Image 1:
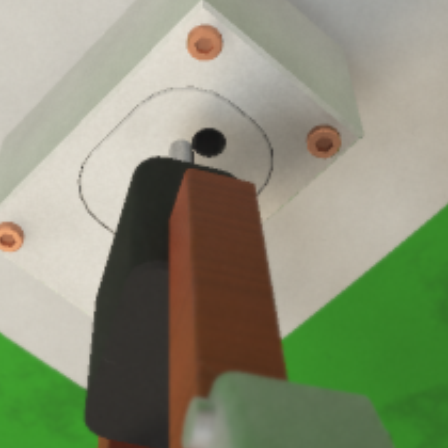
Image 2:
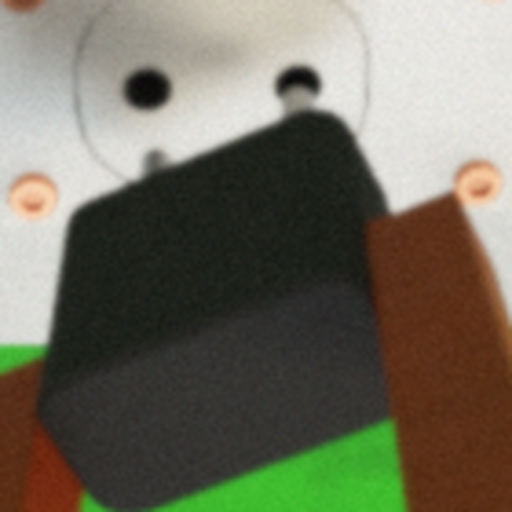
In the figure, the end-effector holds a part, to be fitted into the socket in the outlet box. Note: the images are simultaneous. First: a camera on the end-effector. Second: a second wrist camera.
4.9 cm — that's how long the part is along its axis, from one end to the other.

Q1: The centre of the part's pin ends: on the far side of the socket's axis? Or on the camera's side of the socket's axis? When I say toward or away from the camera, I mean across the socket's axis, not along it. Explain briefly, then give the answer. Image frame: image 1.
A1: Image 1: tip at (167,193), socket at (174,174)
Image 2: tip at (226,132), socket at (223,88)
Let g be the gap along the axis, d the offset away from image 1's camera, and s the offset to the right in image 1
s ≈ -1.2 mm
In image 1 it looks 3.5 mm out along the axis: 0.53 g + 0.85 d = 3.5
In image 2 it looks 5.3 mm out along the axis: 0.49 g - 0.46 d - 0.74 s = 5.3
Solving: g = 8.1 mm, d = -0.9 mm
Answer: camera's side
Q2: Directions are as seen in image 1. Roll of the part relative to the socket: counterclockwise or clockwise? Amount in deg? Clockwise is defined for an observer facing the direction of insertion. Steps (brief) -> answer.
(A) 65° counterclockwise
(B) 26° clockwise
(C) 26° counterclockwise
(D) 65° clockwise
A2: Across its tip, its midline runs from (155,190) to (178,196)
Matched to the socket, that would run from (158,186) to (175,200)
So it's rolled about 26° counterclockwise
Answer: C
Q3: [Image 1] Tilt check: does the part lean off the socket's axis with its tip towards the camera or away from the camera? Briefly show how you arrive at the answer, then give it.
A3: Tip at (167,193)
30 mm back along its center line: (166,290)
If it were straight, that would be at (159,296)
The difference has a component of 6.9 px towards the camera
At about 4.92 px/mm, that's 6.9 / 4.92 = 1.4 mm
Its tail end leans asin(1.4 / 30) = 3° that way, so its tip points away from the camera
Answer: away
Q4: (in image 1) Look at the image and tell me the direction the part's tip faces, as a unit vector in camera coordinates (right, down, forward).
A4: [0.00, -0.38, 0.92]
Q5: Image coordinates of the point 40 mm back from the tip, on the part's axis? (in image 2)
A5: (227,343)
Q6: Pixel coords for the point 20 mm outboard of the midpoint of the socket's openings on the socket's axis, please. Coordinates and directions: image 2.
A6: (233,174)
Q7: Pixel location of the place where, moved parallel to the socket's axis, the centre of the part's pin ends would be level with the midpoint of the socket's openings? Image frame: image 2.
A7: (222,98)
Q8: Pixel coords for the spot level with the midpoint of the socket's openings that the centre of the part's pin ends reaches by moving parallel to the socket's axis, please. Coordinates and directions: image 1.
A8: (168,169)
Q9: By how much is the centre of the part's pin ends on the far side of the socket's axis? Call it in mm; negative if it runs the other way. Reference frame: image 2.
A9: 1.5
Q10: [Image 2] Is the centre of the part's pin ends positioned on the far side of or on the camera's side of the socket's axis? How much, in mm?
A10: far side, 1.5 mm
